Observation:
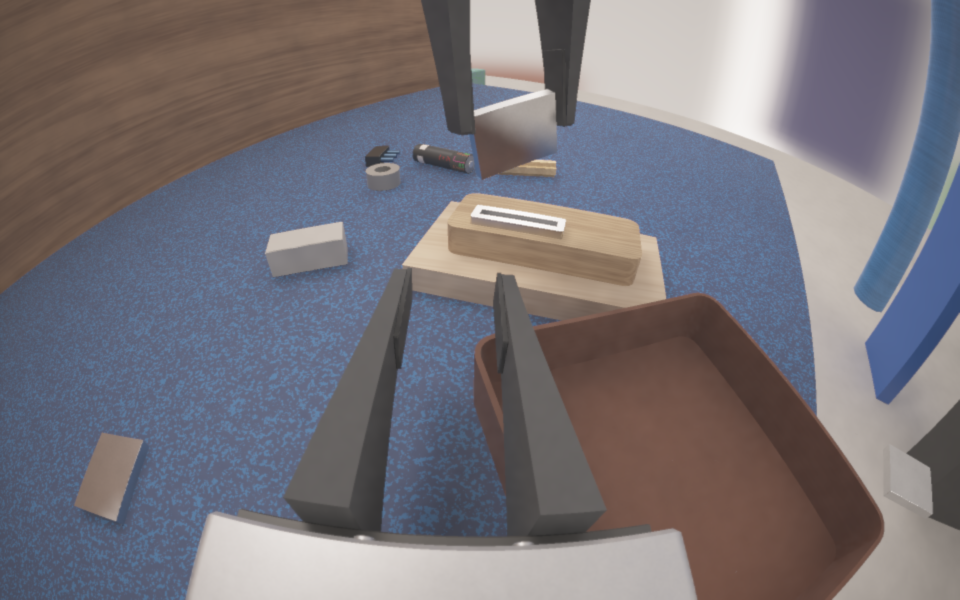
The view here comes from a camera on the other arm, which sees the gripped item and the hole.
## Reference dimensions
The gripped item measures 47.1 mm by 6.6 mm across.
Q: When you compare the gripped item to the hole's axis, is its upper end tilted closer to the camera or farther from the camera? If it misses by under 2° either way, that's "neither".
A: closer
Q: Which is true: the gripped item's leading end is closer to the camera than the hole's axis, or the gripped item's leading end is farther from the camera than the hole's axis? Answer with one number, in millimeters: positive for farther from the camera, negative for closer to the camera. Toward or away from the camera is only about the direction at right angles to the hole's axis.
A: -8.2
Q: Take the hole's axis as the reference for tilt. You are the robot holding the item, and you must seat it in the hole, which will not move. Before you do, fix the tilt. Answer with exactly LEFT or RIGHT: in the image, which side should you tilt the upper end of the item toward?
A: RIGHT
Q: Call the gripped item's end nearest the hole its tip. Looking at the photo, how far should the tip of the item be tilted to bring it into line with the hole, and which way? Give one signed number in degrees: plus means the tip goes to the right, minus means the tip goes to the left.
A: -8°
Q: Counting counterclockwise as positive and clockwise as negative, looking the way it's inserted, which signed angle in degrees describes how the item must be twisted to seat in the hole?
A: -41°
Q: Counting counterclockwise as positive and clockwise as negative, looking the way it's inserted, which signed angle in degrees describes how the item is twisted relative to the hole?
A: 41°
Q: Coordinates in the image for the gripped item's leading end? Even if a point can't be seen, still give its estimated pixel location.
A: x=518, y=163
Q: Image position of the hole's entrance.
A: x=518, y=217
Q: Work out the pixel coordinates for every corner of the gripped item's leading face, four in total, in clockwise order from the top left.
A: x=476, y=174, x=550, y=147, x=557, y=152, x=481, y=180
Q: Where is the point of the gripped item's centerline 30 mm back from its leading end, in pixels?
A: x=512, y=113
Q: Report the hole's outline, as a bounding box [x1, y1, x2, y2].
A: [479, 208, 558, 226]
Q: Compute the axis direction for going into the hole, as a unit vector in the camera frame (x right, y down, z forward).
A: [-0.02, 0.77, 0.64]
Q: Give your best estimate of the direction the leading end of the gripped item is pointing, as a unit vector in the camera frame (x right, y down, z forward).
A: [0.14, 0.62, 0.77]
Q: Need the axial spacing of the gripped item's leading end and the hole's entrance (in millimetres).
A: 38.0 mm
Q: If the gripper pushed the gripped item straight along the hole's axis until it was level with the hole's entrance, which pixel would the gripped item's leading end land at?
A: x=513, y=223
